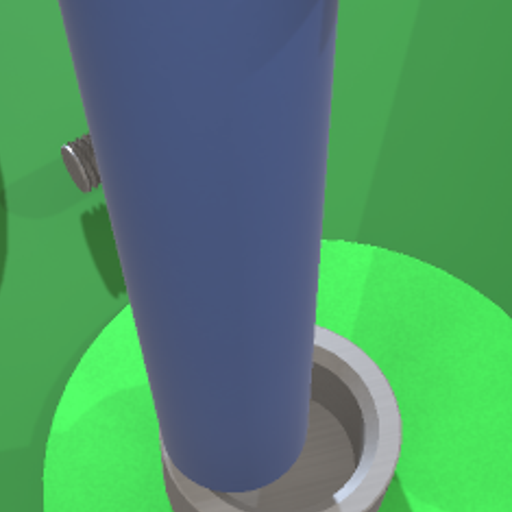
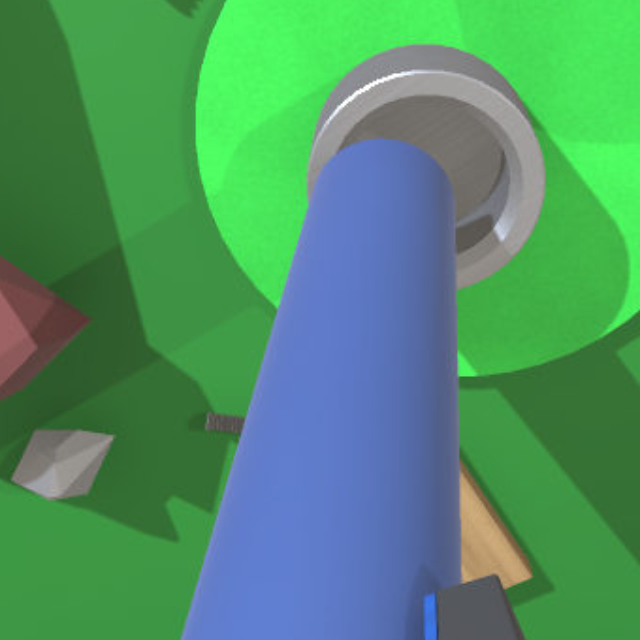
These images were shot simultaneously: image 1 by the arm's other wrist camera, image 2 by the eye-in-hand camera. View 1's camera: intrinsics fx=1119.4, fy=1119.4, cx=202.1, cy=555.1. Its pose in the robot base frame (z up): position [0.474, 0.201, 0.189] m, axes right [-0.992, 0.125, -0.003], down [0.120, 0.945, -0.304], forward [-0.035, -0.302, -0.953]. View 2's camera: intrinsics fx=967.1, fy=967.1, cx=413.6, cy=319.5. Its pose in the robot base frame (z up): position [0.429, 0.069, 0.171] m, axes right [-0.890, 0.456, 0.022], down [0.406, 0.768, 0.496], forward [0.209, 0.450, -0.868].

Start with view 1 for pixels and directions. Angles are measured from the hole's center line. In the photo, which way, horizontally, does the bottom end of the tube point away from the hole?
Right
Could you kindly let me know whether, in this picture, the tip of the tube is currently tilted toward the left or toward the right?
The tip is tilted toward the right.
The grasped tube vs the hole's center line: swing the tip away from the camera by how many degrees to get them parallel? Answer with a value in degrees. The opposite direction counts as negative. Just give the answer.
-0.8
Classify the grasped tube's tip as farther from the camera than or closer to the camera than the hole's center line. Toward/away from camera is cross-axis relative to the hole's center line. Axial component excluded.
Closer
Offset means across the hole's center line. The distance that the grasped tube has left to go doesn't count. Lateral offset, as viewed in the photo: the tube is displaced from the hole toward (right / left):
Left
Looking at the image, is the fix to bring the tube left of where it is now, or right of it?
The fix is to bring it right.
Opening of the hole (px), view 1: (280, 426)
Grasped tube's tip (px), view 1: (234, 424)
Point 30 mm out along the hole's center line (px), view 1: (294, 336)
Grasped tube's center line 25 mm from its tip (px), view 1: (228, 352)
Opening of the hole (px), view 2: (426, 190)
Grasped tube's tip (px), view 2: (383, 206)
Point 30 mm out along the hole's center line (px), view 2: (433, 271)
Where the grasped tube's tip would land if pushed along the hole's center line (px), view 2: (383, 204)
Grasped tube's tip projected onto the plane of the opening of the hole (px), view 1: (234, 426)
